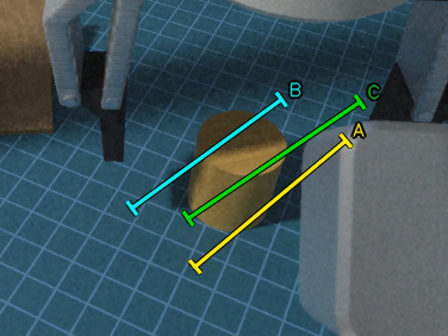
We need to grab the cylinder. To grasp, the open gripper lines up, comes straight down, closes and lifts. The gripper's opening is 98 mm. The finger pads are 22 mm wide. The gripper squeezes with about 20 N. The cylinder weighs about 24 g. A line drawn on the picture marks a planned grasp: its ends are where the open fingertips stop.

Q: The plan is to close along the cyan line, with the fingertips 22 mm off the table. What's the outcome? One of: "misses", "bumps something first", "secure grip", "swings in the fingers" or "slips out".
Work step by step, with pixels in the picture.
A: Open fingertips: (132, 208) and (281, 99)
Way in: clear.
The fingers overlap it by 16 mm from their tips.
Width at the pads: 35 mm
Once gripped, the pads press on it about 10° from head-on.
Weight: about 24 g
Center of mass: (234, 171), 11 mm horizontally from the middle of where it's gripped
The pads can hold that.
Answer: secure grip
